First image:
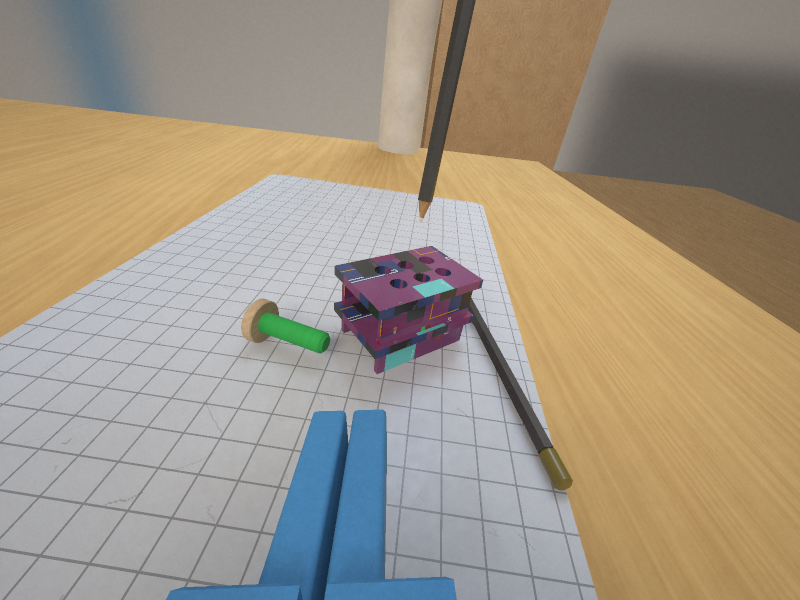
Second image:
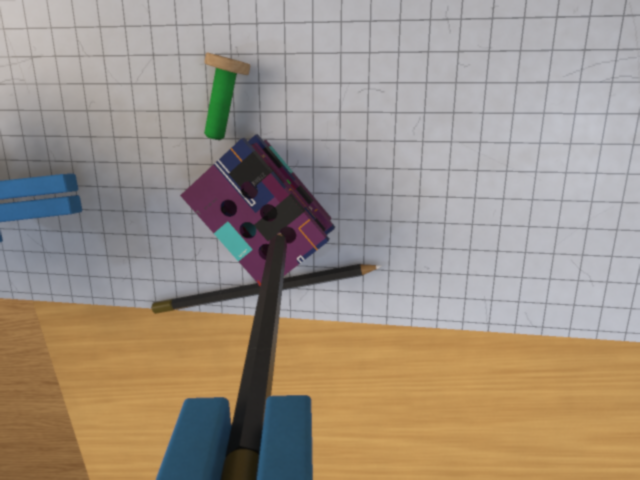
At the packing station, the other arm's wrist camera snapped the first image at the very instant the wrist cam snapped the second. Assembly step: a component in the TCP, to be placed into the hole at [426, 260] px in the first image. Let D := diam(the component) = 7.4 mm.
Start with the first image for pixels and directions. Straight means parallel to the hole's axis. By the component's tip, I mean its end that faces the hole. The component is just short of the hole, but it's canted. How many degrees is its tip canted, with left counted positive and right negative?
+3°
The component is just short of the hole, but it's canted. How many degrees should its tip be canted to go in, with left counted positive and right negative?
-3°
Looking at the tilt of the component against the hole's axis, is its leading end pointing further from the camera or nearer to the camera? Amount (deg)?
Nearer, 11°
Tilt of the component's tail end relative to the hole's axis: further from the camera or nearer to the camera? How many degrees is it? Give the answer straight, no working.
Further, 11°
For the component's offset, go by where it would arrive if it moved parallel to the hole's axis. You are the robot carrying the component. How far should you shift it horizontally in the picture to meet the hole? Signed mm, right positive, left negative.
+6.3 mm
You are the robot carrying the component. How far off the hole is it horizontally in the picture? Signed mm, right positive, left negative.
-6.3 mm
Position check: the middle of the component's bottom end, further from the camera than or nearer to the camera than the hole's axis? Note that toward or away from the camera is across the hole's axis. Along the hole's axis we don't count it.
Further
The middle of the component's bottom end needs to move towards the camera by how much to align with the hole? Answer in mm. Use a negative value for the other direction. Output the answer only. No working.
+1.0
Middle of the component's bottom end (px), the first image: (420, 222)
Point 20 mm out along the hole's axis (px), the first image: (432, 225)
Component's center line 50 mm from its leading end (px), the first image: (443, 114)
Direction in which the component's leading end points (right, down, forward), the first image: [-0.19, 0.90, 0.40]
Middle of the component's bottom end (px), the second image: (279, 233)
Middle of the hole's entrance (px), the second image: (287, 235)
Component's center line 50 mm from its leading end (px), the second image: (272, 282)
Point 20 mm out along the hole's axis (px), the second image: (277, 247)
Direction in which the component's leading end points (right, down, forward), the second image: [-0.03, -0.35, 0.94]
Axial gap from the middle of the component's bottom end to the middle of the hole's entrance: 20.0 mm
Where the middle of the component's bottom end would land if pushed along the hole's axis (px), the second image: (289, 222)
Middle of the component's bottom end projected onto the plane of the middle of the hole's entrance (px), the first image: (415, 257)
